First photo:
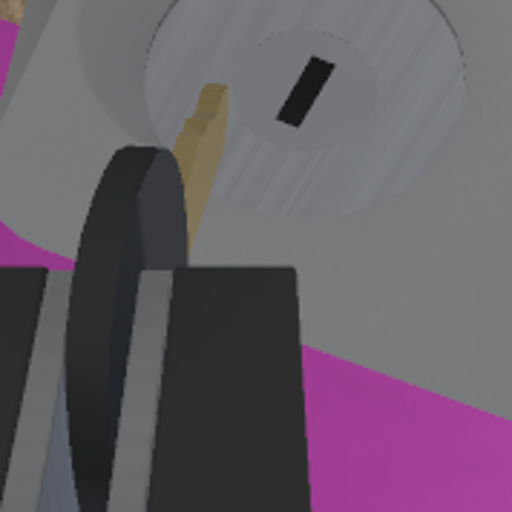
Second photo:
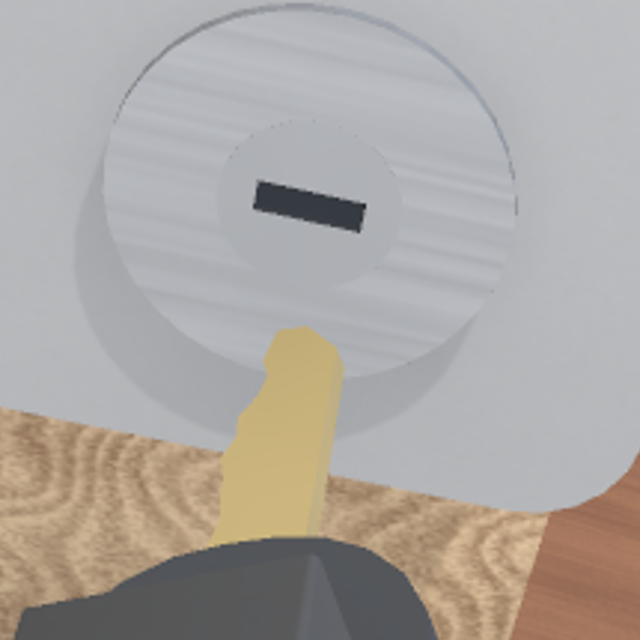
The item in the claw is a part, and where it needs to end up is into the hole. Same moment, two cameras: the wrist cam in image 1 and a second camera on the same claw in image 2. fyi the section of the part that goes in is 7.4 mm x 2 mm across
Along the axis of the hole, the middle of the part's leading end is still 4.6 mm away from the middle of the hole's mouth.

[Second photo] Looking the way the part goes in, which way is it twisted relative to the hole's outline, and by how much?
Counterclockwise, 27°

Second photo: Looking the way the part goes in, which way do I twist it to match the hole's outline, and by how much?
Clockwise, 27°

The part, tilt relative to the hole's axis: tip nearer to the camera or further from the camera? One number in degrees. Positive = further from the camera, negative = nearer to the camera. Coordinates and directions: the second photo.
-8

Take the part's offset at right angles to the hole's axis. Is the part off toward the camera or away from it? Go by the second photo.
away

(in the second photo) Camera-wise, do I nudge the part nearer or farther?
nearer
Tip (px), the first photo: (217, 94)
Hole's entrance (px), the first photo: (305, 92)
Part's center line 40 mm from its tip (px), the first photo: (117, 381)
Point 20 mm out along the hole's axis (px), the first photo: (303, 226)
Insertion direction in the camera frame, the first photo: [-0.01, -0.61, 0.79]
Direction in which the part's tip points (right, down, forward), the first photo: [0.12, -0.56, 0.82]
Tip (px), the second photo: (296, 338)
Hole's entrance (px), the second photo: (309, 206)
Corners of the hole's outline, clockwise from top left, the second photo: (258, 179), (366, 203), (360, 233), (252, 209)
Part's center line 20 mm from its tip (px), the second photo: (259, 536)
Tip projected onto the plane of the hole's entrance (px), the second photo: (302, 304)
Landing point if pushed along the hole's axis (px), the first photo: (220, 66)

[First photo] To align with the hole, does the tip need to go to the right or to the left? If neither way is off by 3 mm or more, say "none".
Right

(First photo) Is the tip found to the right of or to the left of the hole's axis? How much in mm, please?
Left, 8 mm

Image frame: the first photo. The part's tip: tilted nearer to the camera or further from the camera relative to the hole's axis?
Further

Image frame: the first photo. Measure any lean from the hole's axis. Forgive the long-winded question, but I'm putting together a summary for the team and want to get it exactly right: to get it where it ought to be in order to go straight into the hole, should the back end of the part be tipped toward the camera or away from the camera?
Away
